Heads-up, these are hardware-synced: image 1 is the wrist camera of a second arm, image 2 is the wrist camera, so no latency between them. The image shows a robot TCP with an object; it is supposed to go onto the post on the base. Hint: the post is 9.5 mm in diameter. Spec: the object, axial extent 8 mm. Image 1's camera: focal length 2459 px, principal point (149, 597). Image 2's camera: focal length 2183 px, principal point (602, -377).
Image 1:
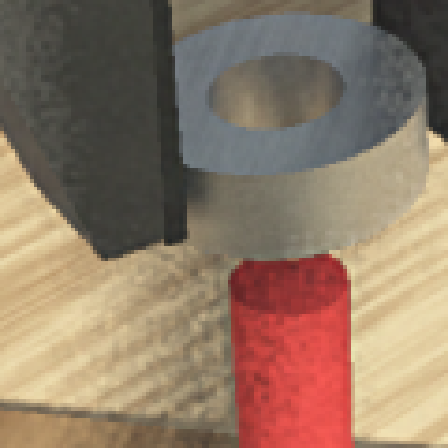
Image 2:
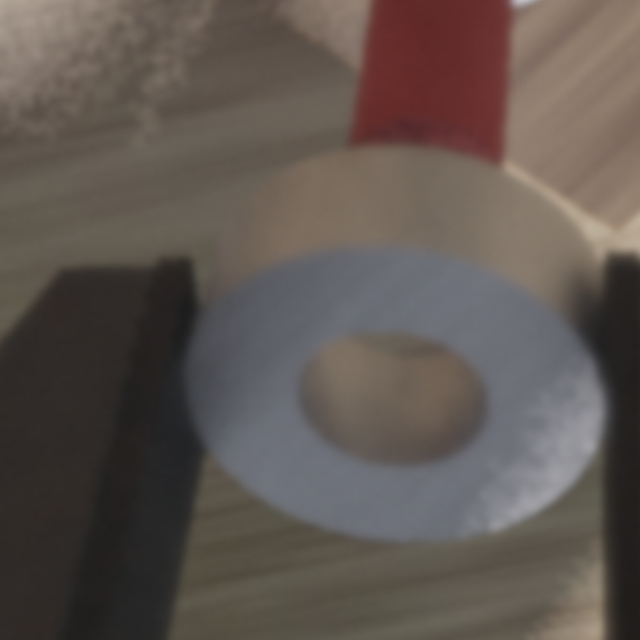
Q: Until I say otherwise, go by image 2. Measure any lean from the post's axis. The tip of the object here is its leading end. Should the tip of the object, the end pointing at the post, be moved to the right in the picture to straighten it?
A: No
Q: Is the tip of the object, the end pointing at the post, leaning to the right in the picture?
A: Yes
